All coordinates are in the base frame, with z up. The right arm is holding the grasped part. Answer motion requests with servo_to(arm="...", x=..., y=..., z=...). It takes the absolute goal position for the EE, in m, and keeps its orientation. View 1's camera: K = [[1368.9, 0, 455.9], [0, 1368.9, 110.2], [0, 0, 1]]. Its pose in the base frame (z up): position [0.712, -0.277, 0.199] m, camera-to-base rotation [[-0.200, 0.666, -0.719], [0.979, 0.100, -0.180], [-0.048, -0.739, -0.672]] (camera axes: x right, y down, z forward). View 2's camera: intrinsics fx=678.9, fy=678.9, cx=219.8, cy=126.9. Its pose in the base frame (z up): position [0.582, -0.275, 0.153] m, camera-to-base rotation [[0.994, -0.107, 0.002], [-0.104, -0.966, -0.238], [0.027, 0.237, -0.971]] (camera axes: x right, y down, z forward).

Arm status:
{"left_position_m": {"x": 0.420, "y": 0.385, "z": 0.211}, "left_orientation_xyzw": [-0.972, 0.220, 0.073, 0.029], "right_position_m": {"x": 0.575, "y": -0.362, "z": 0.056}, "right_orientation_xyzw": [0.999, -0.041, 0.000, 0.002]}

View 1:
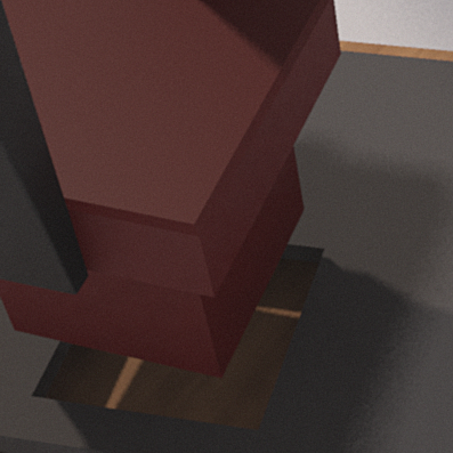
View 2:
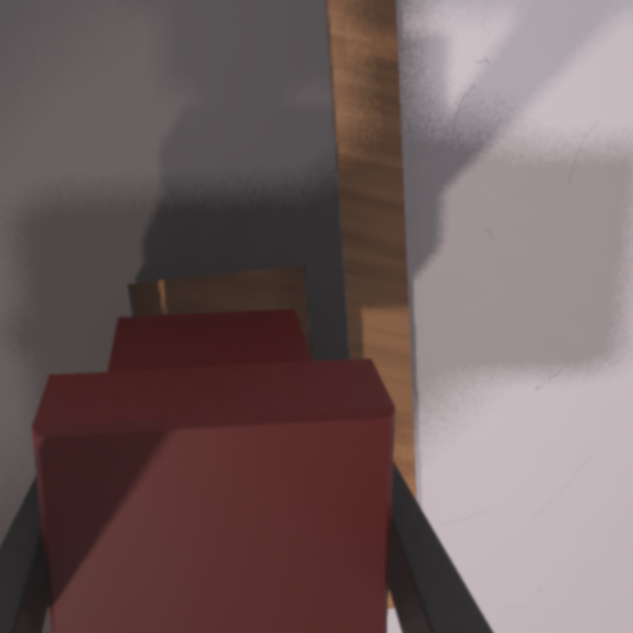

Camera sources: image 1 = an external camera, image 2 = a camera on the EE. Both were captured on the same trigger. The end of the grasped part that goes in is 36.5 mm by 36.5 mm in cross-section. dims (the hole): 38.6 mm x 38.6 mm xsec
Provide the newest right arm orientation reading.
[0.999, -0.041, 0.000, 0.002]

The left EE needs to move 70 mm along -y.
servo_to(arm="left", x=0.420, y=0.315, z=0.211)

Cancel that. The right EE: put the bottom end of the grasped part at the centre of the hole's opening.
servo_to(arm="right", x=0.579, y=-0.358, z=0.049)
